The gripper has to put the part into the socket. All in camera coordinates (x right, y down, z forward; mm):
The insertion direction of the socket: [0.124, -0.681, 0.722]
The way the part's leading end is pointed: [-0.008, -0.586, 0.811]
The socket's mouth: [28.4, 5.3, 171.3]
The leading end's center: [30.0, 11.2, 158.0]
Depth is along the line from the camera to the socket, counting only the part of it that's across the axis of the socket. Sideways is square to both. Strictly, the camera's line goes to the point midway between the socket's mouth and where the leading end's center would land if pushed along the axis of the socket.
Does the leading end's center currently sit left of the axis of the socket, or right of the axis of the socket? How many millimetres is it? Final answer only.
3.9 mm right
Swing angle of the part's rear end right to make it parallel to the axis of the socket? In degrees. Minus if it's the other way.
-8.4
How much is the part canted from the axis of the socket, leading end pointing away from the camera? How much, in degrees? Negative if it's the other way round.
6.6
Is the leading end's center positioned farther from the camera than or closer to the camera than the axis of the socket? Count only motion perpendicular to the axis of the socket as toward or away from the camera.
Closer
